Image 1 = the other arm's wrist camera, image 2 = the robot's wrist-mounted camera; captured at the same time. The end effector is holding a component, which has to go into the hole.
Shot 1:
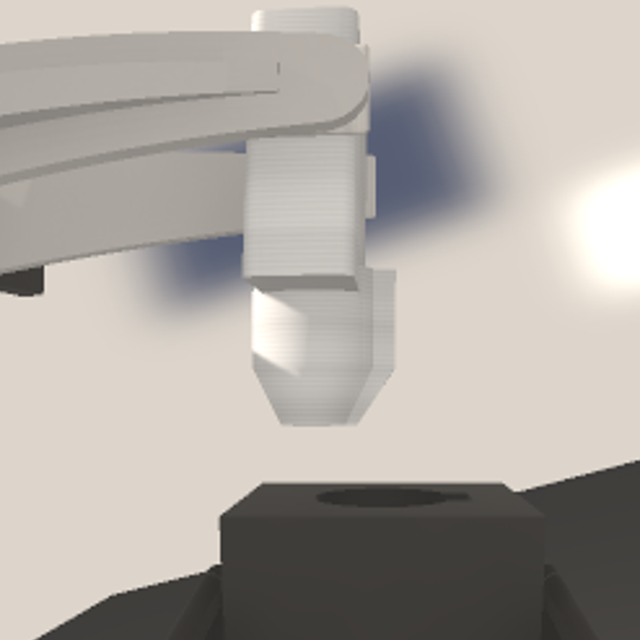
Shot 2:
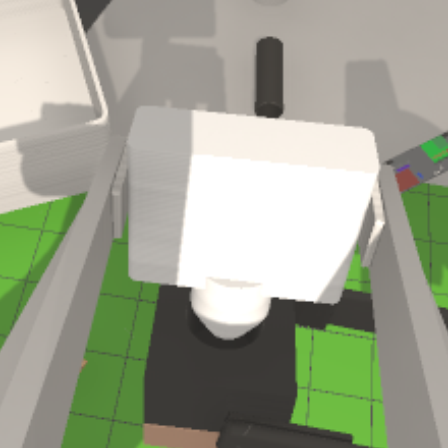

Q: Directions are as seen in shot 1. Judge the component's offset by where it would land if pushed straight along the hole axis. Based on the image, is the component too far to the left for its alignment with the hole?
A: Yes
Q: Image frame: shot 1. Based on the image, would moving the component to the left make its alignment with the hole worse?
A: Yes
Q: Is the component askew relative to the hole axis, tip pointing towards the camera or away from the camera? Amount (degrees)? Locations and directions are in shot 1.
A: 0°
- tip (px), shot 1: [313, 424]
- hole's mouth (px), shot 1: [382, 496]
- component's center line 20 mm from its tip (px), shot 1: [315, 251]
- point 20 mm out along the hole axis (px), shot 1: [382, 323]
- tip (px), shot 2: [226, 321]
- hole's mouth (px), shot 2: [225, 315]
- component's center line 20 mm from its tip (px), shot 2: [237, 246]
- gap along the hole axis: 8 mm
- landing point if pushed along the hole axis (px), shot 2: [223, 348]
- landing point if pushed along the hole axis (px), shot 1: [314, 497]
